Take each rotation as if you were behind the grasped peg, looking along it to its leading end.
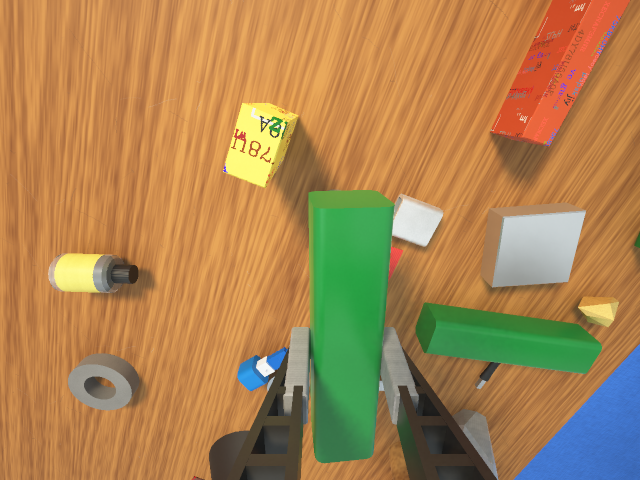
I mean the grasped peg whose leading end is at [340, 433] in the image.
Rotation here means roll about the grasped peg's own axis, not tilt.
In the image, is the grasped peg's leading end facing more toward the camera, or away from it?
Away
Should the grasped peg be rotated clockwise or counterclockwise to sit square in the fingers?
Clockwise
